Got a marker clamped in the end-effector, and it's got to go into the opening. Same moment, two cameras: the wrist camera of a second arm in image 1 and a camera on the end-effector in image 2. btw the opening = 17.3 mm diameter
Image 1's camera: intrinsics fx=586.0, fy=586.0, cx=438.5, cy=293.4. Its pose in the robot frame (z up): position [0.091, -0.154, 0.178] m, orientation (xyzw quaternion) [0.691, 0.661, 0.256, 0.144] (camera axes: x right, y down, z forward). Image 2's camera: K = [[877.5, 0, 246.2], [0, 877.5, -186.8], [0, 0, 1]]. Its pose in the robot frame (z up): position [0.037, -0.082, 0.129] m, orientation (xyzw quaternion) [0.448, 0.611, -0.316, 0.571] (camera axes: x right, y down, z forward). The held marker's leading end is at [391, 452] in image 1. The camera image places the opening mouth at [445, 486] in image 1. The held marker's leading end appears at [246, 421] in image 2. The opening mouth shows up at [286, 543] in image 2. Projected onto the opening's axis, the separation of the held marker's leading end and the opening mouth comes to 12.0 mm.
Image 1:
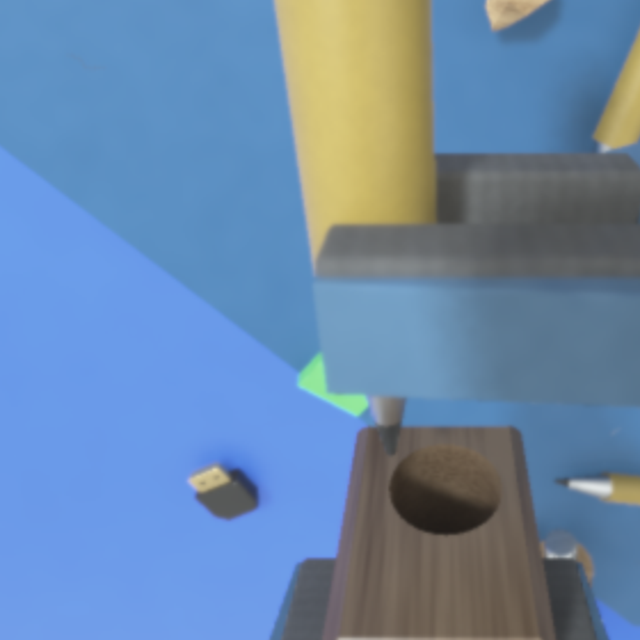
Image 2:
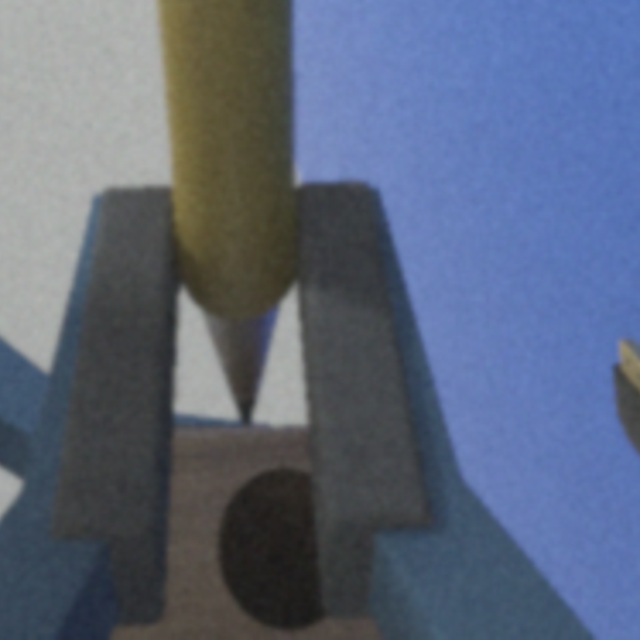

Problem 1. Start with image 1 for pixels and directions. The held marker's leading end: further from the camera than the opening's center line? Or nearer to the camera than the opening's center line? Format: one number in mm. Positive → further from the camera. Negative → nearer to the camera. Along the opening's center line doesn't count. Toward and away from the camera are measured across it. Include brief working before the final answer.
Image 1: leading end at [391, 452], opening at [445, 486]
Image 2: leading end at [246, 421], opening at [286, 543]
Let g be the gap along the axis, d the offset away from image 1's camera, and s the offset to the right in image 1
s ≈ -7.7 mm
In image 1 it looks 4.3 mm out along the axis: 0.65 g + 0.76 d + 0.05 s = 4.3
In image 2 it looks -4.8 mm across the axis (right is positive): 1.0 d + 0.1 s = -4.8
Solving: g = 11.9 mm, d = -4.0 mm
Answer: -4.0
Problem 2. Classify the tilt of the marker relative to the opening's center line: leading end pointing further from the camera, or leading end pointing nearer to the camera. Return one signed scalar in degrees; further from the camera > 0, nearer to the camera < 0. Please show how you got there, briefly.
If it were straight, the marker would be seen about 44° from end-on
It's seen about 43° from end-on
Its rear end leans 44 - 43 = 1° nearer to the camera, so its leading end points further from the camera
Answer: 1
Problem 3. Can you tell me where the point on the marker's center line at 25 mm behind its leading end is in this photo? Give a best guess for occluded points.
[378, 296]
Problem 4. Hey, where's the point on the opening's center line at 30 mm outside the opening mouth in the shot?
[446, 324]
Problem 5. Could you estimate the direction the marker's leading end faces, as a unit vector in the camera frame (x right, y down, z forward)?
[0.02, 0.85, 0.53]
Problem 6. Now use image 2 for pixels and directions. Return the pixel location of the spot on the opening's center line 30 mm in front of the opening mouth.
[284, 388]
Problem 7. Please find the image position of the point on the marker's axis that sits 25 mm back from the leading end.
[239, 282]
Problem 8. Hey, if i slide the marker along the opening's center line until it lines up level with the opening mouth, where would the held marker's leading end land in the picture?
[249, 478]
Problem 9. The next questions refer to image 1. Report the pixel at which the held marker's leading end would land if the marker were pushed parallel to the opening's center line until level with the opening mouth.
[394, 510]
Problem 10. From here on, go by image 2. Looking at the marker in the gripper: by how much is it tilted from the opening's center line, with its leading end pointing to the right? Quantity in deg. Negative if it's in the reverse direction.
0
